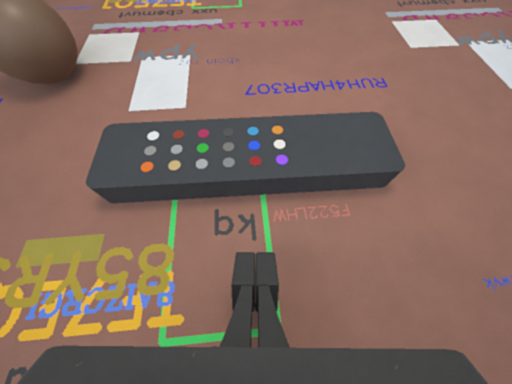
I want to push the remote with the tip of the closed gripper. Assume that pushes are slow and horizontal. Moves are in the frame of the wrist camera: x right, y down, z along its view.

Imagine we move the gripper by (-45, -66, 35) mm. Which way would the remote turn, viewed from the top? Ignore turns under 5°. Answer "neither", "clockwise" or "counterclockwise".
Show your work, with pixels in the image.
The push goes from (255, 265) to (186, 146).
In the image, it goes mostly up.
The center of mass is at (248, 155).
The push's line passes left of the center of mass.
Pushing up, left of the center of mass, turns it clockwise.
Answer: clockwise
